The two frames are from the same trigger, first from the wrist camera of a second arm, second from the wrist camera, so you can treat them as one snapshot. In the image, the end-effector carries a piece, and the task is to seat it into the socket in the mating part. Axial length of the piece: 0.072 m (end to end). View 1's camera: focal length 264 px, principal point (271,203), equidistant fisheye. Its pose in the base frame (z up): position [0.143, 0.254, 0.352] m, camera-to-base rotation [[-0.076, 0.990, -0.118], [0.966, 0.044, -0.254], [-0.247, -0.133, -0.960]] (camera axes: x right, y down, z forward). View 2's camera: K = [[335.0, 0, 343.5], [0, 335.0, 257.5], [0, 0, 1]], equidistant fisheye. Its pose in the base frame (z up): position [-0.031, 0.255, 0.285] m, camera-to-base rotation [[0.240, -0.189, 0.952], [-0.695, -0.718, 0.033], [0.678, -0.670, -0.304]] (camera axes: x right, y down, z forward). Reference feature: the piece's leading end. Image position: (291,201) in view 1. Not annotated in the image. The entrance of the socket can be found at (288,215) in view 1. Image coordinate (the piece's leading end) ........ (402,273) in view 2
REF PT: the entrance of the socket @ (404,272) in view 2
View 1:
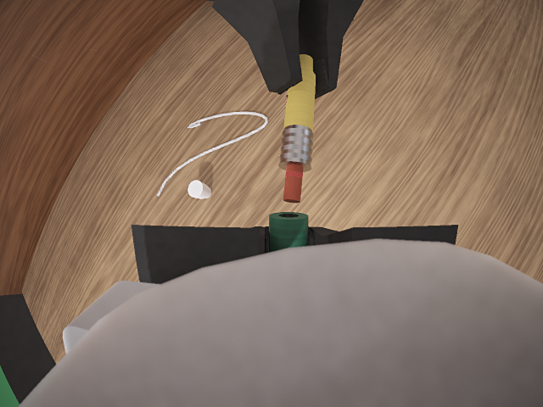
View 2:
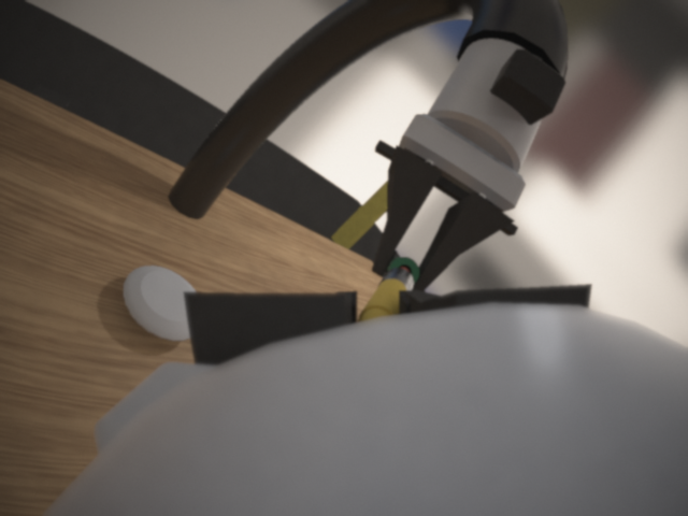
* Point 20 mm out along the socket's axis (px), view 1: (289,164)
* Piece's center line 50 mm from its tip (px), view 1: (301,94)
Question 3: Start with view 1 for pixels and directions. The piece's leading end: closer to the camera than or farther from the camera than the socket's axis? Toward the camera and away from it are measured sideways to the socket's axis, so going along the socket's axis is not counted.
Farther
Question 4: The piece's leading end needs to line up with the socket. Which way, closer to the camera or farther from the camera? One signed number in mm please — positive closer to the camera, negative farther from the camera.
1.5
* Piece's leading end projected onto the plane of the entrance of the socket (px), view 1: (291,214)
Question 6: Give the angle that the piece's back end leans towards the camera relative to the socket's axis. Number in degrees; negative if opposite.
-19.1
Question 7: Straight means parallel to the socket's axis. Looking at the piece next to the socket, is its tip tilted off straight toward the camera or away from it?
Its tip is tilted off toward the camera.
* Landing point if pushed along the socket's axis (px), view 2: (401,273)
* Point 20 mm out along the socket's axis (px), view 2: (410,273)
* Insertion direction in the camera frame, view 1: [-0.01, 0.99, 0.15]
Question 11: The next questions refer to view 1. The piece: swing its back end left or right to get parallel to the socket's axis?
Left
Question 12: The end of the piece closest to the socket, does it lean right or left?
It leans left.
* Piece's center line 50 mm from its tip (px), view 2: (383,310)
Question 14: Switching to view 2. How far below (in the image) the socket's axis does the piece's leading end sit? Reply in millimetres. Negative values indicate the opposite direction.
0.7
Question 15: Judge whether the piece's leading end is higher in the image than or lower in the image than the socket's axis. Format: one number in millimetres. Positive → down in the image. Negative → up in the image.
0.7
